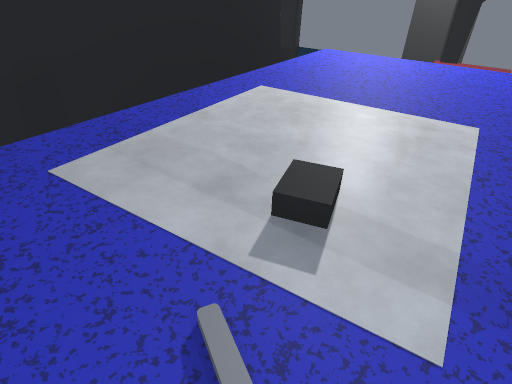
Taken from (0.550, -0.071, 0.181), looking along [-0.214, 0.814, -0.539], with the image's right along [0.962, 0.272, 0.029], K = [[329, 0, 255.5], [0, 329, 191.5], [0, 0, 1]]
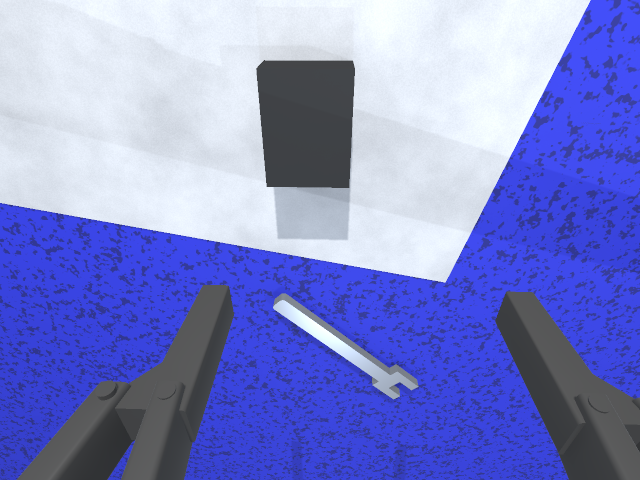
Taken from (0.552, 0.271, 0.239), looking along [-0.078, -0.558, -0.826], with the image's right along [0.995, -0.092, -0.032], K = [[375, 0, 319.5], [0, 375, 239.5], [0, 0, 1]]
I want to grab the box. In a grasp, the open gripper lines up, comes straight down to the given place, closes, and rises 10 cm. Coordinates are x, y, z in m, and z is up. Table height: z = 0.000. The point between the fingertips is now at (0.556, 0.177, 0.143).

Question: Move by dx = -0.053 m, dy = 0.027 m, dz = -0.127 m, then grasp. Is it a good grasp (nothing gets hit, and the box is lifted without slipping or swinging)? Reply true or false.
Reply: false

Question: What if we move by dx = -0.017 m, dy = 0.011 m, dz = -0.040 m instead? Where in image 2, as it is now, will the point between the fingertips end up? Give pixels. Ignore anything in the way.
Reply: (316, 220)

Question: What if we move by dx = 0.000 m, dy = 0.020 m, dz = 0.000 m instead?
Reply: (363, 259)

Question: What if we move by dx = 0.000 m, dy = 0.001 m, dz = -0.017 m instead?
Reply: (361, 271)
